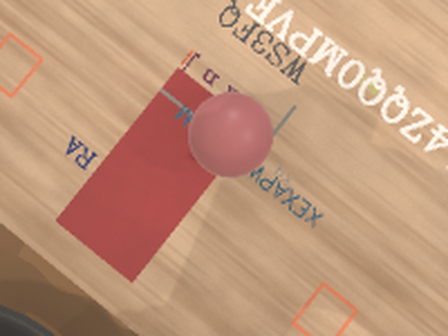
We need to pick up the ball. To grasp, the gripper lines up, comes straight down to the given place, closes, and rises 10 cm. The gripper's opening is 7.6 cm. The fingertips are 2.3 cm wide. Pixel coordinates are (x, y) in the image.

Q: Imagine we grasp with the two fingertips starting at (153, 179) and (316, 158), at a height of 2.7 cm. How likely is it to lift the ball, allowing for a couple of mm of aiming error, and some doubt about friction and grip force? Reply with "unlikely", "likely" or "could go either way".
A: could go either way
